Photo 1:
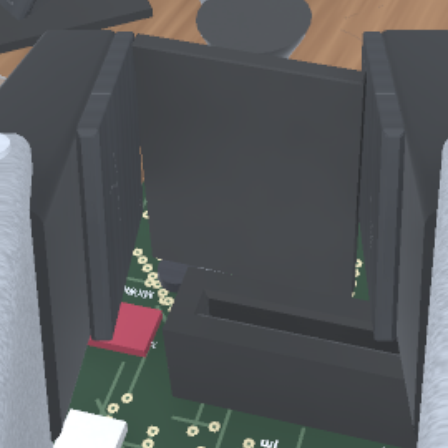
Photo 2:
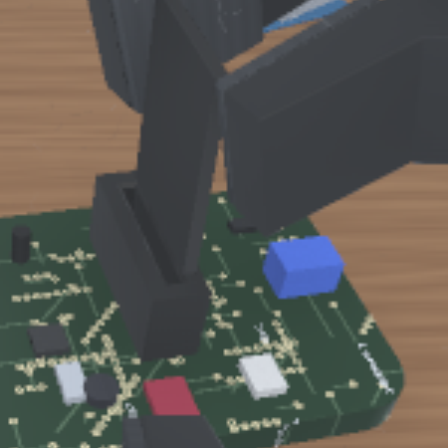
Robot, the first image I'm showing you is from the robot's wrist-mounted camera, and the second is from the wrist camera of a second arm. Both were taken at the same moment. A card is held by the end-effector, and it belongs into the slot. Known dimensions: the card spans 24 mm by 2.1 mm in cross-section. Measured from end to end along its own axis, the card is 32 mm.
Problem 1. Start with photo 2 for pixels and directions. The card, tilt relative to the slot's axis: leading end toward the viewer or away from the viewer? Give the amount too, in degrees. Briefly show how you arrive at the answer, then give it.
Leading end at (164, 223)
30 mm back along its center line: (189, 42)
If it were straight, that would be at (197, 44)
The difference has a component of 0.7 px away from the viewer
At about 3.96 px/mm, that's 0.7 / 3.96 = 0.2 mm
Its rear end leans asin(0.2 / 30) = 0° that way
Answer: 0 degrees
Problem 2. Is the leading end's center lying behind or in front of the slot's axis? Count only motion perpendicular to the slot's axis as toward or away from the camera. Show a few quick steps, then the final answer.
Photo 2: leading end at (164, 223), slot at (151, 230)
Photo 1: leading end at (252, 272), slot at (301, 322)
Let g be the gap along the axis, d the offset away from photo 2's camera, and s the offset to the right in photo 2
s ≈ 1.9 mm
In photo 2 it looks 1.4 mm out along the axis: 0.78 g + 0.63 d = 1.4
In photo 1 it looks 5.7 mm out along the axis: 0.6 g - 0.51 d - 0.62 s = 5.7
Solving: g = 6.5 mm, d = -5.8 mm
Answer: In front
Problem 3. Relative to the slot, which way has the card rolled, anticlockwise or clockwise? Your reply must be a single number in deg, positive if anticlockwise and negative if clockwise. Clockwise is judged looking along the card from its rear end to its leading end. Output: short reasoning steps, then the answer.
Across its leading end, its midline runs from (157, 224) to (170, 222)
Matched to the slot, that would run from (157, 224) to (170, 222)
So it's rolled about 0°
Answer: 0
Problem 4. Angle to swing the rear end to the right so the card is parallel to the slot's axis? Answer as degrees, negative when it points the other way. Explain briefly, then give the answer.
Leading end at (164, 223)
30 mm back along its center line: (189, 42)
If it were straight, that would be at (197, 44)
The difference has a component of 7.5 px to the left
At about 7.62 px/mm, that's 7.5 / 7.62 = 1.0 mm
Its rear end leans asin(1.0 / 30) = 2° that way, so its leading end points to the right
Answer: 2
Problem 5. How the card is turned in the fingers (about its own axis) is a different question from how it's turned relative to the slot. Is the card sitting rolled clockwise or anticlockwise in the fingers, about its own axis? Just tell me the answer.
Clockwise
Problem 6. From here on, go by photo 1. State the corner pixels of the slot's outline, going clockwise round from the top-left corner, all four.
(207, 294), (405, 333), (401, 351), (201, 310)
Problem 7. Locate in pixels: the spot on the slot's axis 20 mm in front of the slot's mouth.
(299, 206)
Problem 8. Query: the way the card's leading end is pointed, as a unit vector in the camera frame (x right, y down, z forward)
[0.00, 0.80, 0.60]
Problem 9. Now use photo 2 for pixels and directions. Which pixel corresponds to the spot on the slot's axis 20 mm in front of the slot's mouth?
(169, 125)
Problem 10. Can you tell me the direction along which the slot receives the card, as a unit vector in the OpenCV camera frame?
[-0.06, 0.64, 0.77]
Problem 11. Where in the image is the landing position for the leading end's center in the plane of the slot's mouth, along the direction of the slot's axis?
(158, 255)
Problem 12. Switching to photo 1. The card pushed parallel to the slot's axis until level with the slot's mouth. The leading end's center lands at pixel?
(254, 307)
